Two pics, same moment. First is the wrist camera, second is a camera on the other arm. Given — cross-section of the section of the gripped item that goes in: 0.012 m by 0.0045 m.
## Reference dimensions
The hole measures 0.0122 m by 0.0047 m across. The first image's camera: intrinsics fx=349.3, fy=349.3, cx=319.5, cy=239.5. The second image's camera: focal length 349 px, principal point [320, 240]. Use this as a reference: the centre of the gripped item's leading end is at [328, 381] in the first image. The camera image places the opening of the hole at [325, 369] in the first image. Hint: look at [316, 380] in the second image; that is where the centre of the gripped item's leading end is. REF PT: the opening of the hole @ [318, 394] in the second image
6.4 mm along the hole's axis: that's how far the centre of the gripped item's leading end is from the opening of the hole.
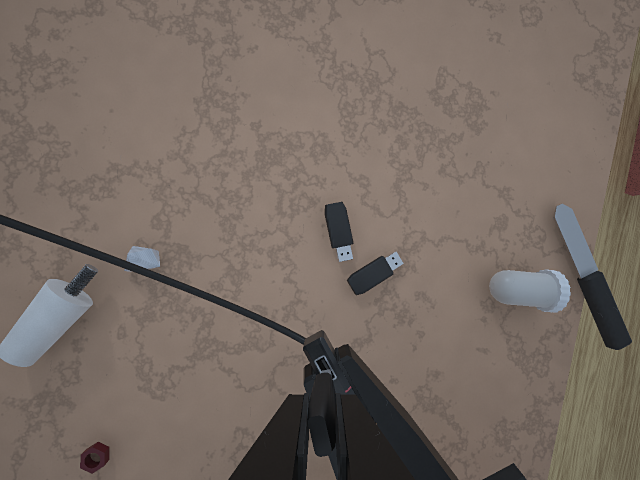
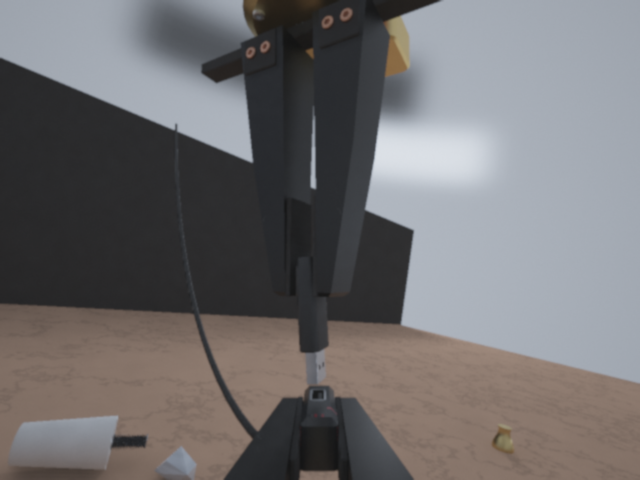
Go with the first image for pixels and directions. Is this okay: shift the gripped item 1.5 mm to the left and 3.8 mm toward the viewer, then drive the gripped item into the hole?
No. Swing the gripped item's back end 4° to the right, pivoting on its tip. Twist it 16° anticlockwise, as seen from its back end. Then make that move, and push it straight in.

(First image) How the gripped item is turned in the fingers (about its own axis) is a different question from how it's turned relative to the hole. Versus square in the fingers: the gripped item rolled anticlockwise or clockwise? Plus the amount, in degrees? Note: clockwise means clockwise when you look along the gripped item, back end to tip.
Anticlockwise, 13°
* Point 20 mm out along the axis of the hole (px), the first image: [325, 385]
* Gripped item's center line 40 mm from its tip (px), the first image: [321, 423]
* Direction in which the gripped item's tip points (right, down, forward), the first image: [0.09, 0.00, 1.00]
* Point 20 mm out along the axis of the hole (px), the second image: [318, 343]
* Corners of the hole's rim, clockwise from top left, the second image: [312, 390], [323, 390], [324, 399], [311, 399]
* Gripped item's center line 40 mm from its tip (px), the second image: [310, 278]
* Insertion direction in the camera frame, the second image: [0.00, 0.99, -0.12]
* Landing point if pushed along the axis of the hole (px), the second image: [316, 397]
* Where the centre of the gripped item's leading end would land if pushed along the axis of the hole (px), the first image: [328, 376]

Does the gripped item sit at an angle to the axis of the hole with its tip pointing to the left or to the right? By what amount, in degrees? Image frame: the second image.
Right, 4°

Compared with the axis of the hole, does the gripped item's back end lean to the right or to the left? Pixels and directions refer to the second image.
Left
